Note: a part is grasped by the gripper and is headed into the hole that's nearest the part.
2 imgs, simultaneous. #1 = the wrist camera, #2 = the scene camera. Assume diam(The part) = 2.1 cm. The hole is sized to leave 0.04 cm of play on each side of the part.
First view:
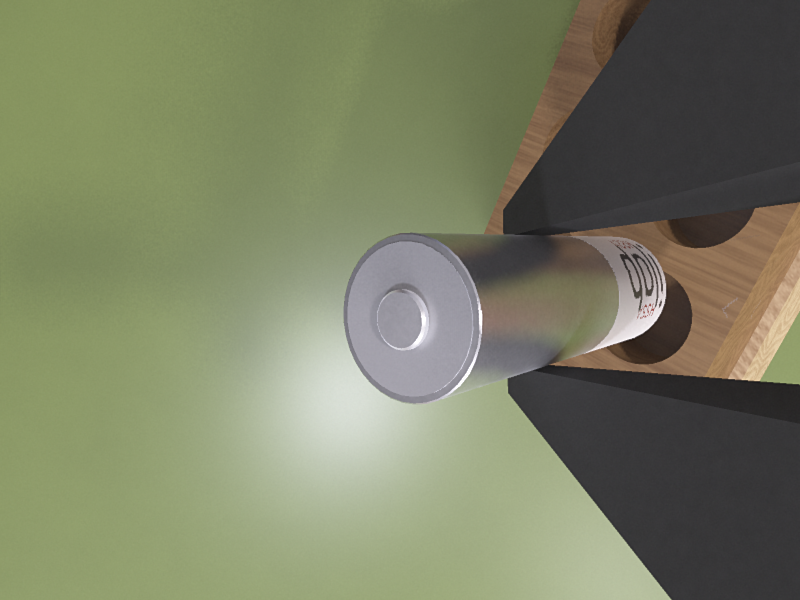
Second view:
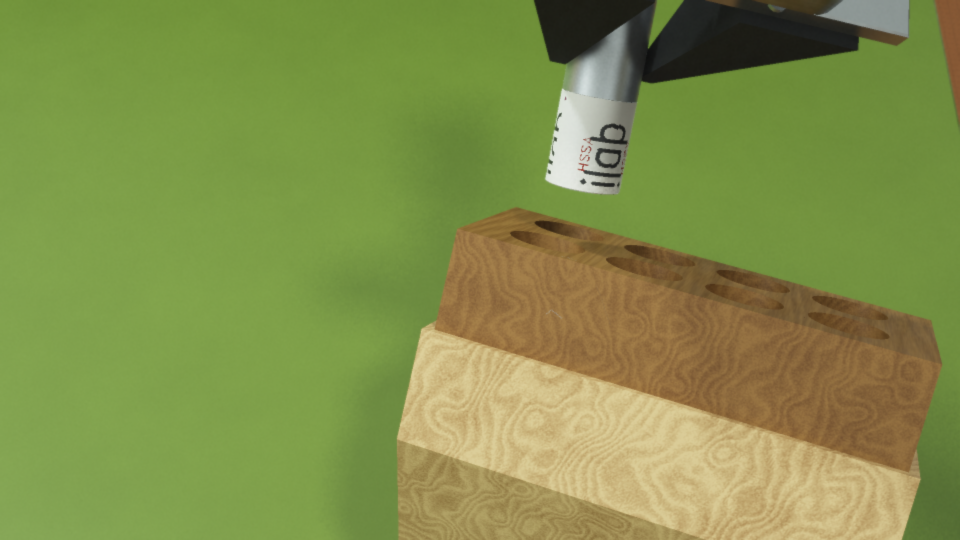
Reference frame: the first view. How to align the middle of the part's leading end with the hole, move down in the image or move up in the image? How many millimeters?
6 mm down

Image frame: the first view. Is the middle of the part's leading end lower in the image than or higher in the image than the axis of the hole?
Higher

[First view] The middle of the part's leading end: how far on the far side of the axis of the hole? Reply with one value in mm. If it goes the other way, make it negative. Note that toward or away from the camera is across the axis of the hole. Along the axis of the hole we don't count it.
0

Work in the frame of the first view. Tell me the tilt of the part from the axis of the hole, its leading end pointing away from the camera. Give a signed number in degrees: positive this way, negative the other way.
0.1
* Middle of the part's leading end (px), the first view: (613, 289)
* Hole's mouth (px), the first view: (640, 315)
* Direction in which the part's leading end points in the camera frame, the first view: [0.61, -0.07, 0.79]
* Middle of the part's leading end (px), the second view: (582, 186)
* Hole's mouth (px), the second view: (547, 241)
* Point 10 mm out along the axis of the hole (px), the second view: (556, 207)
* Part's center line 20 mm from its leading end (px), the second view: (595, 116)
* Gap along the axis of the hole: 17 mm
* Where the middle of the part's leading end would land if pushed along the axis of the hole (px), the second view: (567, 245)
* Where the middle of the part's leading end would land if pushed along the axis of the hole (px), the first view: (641, 289)

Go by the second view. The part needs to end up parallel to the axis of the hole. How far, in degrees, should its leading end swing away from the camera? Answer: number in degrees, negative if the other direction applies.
-1.0

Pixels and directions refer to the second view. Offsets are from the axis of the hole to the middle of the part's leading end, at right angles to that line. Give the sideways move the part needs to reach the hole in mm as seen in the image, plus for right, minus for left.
-6 mm

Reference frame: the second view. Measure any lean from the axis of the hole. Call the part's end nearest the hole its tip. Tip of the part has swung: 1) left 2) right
2

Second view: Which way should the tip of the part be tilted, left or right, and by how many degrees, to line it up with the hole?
Left, 2.9 degrees
